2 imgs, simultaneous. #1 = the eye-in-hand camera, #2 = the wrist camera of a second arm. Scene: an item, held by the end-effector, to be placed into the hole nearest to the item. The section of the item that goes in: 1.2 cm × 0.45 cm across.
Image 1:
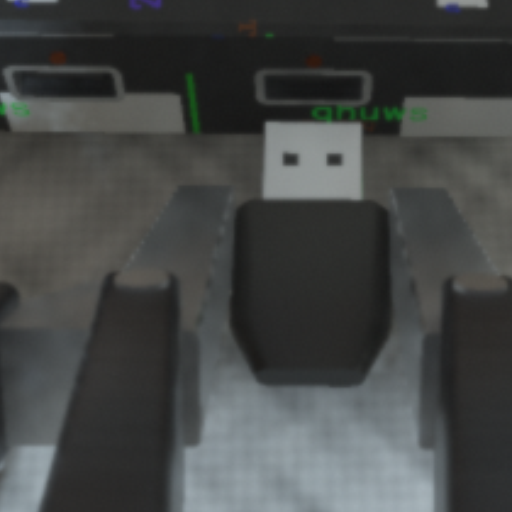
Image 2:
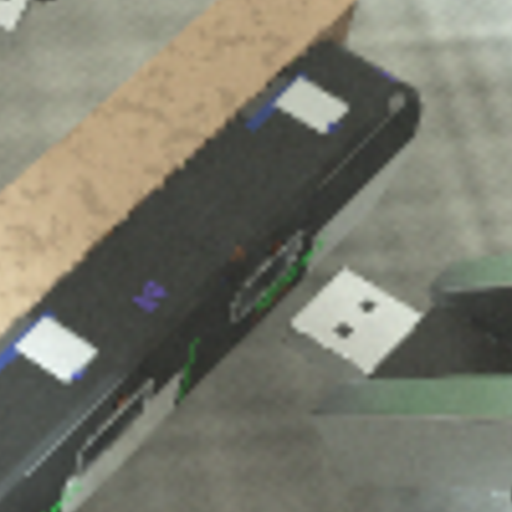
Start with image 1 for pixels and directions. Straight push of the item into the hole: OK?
Yes. It's lined up and straight, so guide it straight in.
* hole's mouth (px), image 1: (313, 87)
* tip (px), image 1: (312, 132)
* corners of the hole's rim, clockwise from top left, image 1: (262, 73), (364, 75), (362, 100), (263, 99)
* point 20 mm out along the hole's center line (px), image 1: (311, 220)
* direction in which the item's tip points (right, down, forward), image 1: [0.00, -0.87, 0.50]
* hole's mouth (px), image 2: (266, 277)
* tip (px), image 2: (313, 305)
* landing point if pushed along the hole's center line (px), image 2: (266, 276)
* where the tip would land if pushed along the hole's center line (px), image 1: (313, 86)
